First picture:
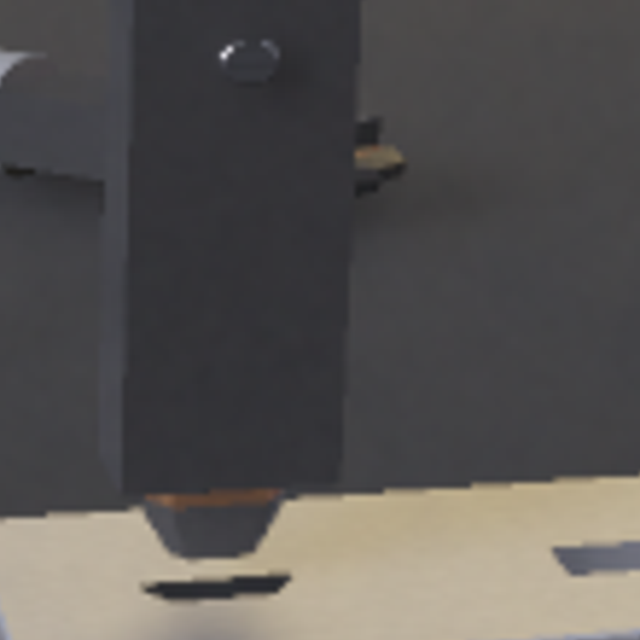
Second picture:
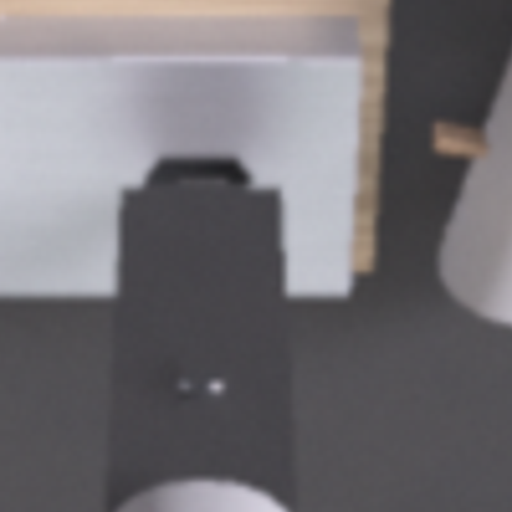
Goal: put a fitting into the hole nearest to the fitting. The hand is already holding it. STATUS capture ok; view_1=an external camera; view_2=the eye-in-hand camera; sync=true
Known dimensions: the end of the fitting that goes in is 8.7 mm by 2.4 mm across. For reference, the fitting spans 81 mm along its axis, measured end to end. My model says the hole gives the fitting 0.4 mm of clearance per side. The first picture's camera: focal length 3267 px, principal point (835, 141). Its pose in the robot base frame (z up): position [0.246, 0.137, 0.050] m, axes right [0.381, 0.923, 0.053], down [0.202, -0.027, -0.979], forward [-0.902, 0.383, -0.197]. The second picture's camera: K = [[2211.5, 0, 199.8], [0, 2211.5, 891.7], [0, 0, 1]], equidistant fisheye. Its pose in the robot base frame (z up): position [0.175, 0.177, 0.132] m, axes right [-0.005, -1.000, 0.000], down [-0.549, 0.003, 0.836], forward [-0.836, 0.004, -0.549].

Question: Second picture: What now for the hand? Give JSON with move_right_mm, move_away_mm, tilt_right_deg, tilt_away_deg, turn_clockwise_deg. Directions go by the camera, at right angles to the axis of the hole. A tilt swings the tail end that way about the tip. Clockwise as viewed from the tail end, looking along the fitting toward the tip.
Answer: {"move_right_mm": -0.2, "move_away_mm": -0.2, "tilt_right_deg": 0, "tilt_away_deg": 0, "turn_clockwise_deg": 0}
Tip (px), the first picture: (215, 553)
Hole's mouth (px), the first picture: (219, 588)
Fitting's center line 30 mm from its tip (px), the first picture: (231, 74)
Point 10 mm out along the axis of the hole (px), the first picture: (224, 434)
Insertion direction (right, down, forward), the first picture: [-0.08, 0.96, 0.26]
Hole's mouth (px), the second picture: (198, 170)
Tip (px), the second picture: (201, 186)
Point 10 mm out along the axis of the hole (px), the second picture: (198, 237)
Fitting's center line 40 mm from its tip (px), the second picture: (200, 505)
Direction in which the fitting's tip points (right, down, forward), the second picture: [0.00, -0.79, 0.61]
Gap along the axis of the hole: 2.2 mm
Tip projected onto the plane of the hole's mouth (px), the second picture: (201, 171)
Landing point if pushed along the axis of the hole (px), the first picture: (214, 587)
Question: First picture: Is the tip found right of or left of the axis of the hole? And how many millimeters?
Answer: Left, 0.3 mm
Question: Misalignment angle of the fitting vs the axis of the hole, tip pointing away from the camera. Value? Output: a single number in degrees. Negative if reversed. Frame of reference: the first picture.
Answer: 0
